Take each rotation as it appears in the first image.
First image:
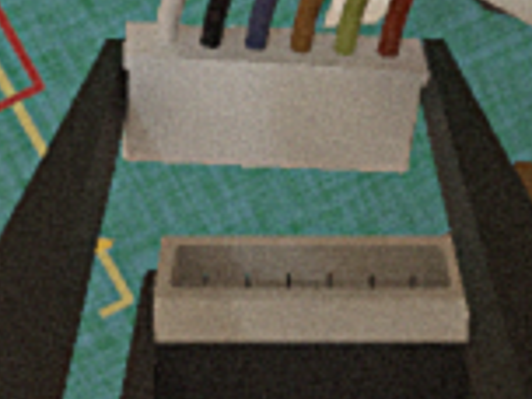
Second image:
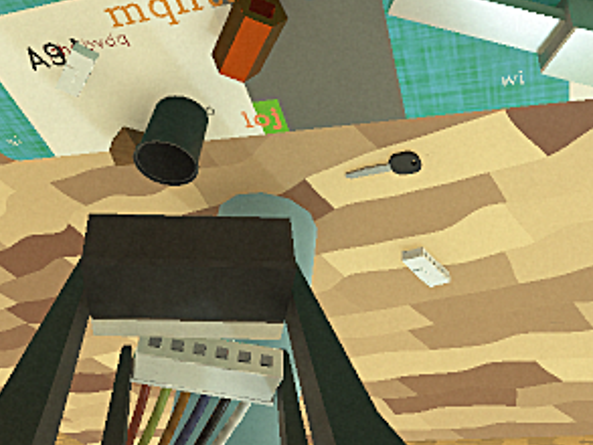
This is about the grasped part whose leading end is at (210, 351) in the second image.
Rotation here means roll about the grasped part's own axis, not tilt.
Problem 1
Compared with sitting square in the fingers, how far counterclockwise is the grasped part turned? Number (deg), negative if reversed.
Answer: 5.5
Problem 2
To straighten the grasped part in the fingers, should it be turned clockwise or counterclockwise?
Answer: Clockwise
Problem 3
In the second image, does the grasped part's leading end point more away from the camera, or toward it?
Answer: Toward
